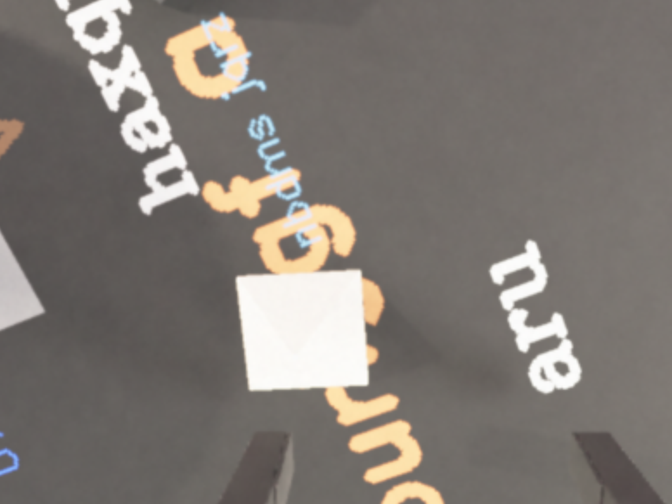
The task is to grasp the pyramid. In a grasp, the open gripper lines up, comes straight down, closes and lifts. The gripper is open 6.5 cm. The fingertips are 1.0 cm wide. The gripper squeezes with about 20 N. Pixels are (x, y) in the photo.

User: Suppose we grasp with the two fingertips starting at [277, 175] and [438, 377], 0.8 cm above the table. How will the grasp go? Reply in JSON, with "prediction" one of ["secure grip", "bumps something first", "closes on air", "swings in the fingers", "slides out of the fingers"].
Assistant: {"prediction": "closes on air"}
